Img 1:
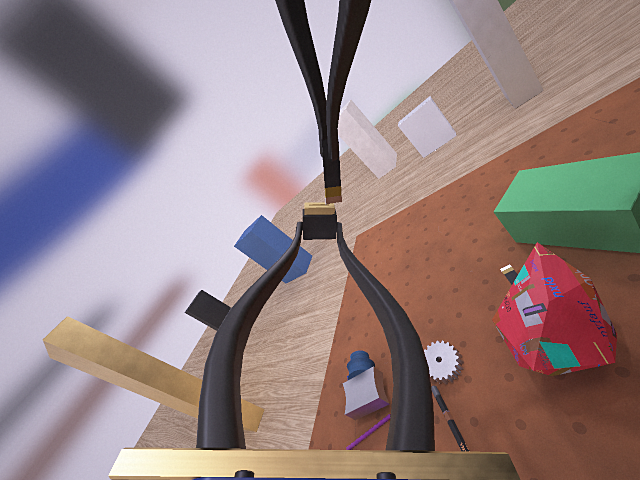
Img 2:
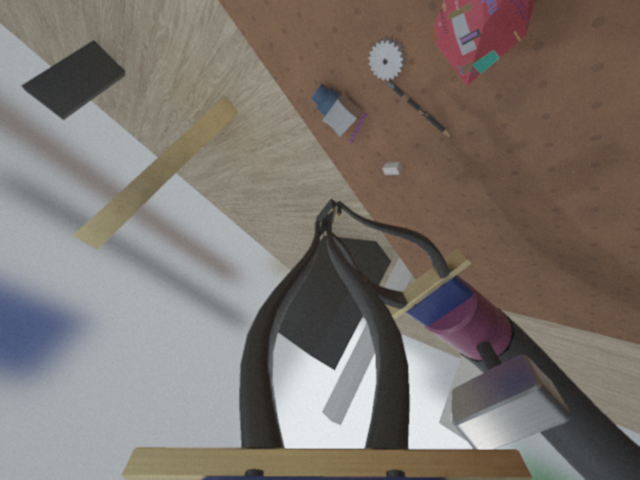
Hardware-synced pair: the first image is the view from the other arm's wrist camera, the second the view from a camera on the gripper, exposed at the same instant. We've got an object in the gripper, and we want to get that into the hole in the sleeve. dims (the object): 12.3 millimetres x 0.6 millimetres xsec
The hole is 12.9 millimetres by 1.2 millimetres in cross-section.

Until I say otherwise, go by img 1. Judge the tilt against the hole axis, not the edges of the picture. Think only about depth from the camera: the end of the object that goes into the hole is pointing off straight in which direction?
Toward the camera
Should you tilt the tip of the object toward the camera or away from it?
away
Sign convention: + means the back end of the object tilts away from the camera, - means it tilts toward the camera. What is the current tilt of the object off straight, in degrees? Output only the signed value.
+19
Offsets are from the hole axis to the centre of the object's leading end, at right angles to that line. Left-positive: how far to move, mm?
9.3 mm
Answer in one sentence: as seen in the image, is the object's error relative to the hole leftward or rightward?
Its error is rightward.
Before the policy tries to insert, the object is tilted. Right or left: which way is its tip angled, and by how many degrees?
Right, 6 degrees
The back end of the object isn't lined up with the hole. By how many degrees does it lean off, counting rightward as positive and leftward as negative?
-6°
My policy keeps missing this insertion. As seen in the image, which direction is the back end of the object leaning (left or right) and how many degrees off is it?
Left, 6 degrees
